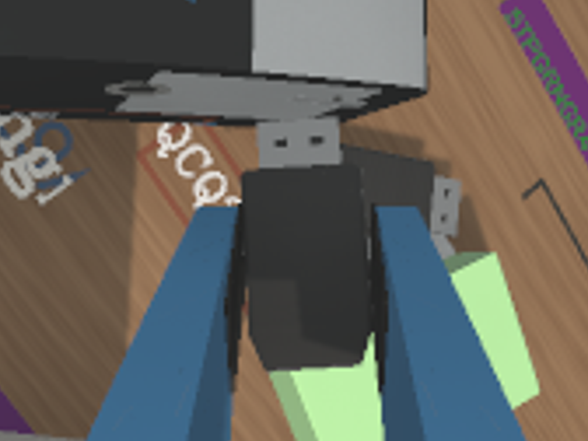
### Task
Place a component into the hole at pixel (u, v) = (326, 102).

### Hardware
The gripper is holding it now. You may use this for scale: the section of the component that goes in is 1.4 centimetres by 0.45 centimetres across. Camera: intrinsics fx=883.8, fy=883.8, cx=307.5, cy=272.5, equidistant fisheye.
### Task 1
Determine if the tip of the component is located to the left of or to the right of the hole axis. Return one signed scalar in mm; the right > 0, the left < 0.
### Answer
-5
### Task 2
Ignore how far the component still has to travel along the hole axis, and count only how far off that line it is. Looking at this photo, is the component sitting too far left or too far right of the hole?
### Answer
It's sitting too far left.
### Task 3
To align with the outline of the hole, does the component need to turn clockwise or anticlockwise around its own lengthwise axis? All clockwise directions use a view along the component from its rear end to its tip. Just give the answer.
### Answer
clockwise
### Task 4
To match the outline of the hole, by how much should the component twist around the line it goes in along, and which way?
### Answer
Clockwise, 24°.
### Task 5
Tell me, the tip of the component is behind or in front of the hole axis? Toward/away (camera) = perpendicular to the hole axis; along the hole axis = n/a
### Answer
in front
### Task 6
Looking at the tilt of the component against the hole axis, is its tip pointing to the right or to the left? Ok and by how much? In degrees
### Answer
4° left
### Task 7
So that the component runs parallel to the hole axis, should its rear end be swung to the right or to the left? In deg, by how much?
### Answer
4° left
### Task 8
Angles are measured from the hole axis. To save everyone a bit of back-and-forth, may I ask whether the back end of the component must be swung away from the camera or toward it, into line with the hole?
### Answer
Away
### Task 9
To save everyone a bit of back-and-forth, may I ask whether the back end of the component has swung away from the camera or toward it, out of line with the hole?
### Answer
Toward
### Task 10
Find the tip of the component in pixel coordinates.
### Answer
(297, 122)
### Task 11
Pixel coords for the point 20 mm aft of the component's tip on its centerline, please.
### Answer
(304, 234)
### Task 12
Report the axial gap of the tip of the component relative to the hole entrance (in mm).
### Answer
7
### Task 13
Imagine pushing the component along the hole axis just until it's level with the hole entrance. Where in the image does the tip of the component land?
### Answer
(297, 84)
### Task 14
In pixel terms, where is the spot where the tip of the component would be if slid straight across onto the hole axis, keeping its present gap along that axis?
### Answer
(326, 136)
